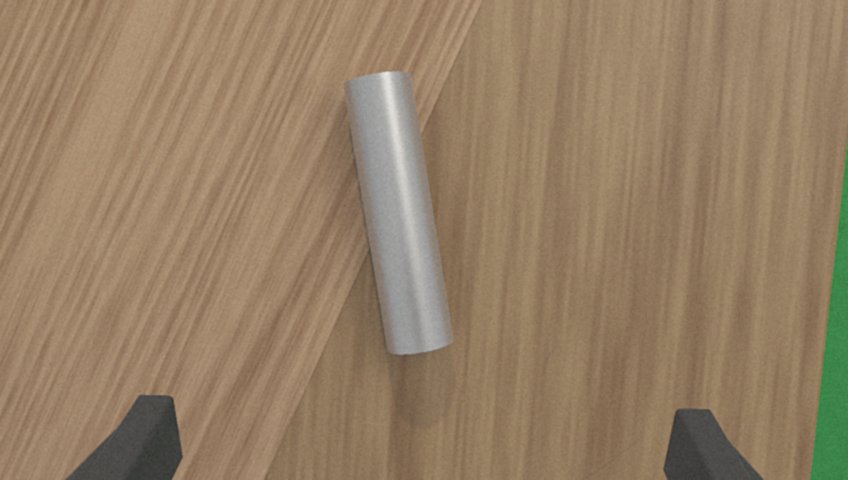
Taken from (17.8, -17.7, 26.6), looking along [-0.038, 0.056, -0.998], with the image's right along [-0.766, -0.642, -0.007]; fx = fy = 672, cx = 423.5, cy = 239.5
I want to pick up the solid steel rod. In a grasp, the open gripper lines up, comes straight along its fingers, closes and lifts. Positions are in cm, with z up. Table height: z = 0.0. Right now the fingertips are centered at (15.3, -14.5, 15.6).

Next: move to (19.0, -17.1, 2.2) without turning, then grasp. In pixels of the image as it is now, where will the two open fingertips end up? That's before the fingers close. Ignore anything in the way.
(280, 181) and (507, 186)

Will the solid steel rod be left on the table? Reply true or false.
true
